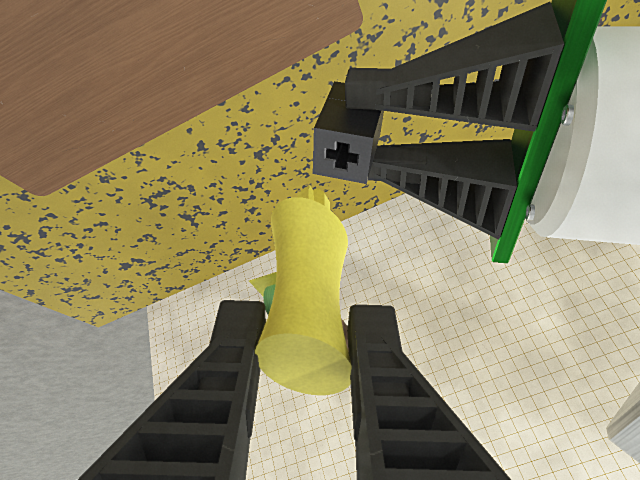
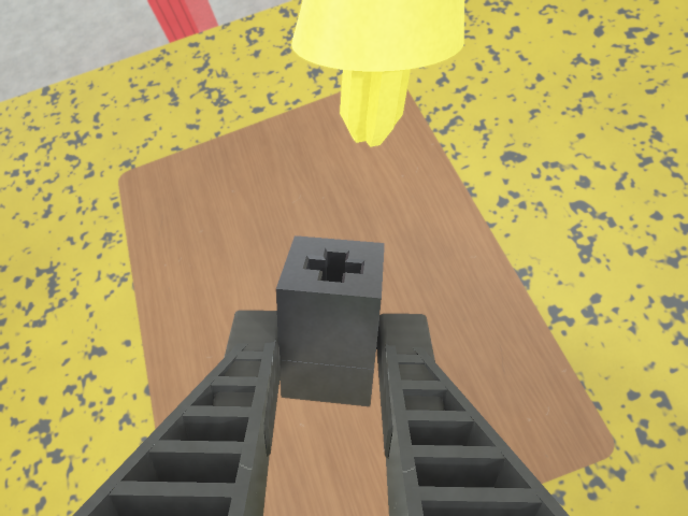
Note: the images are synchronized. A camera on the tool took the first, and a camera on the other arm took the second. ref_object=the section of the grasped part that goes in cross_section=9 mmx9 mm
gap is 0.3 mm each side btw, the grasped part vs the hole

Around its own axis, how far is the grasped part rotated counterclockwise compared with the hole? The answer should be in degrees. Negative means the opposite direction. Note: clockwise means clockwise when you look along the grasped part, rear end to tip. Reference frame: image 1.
+28
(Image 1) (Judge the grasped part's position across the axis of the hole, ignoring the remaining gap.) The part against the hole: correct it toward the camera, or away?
away
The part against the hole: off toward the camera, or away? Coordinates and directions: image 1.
toward the camera
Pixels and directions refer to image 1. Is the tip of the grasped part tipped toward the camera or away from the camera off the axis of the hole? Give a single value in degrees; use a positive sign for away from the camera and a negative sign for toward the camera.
+6
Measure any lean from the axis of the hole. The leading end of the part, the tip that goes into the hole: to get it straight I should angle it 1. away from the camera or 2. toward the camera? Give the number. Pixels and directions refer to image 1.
2
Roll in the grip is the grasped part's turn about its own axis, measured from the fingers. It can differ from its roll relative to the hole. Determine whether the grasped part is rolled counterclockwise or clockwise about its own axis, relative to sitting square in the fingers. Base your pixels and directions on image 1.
Counterclockwise
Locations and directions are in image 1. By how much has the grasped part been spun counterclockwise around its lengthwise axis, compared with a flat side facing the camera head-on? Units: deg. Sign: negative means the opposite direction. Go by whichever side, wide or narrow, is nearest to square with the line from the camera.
+28
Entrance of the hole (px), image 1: (341, 157)
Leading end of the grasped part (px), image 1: (311, 193)
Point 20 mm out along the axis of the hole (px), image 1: (325, 202)
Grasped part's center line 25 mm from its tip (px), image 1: (309, 265)
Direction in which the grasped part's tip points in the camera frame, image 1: [0.02, -0.73, 0.68]
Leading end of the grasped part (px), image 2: (368, 137)
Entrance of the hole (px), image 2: (334, 264)
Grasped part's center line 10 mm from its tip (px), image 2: (375, 76)
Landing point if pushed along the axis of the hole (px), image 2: (360, 256)
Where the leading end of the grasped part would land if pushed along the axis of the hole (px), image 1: (331, 142)
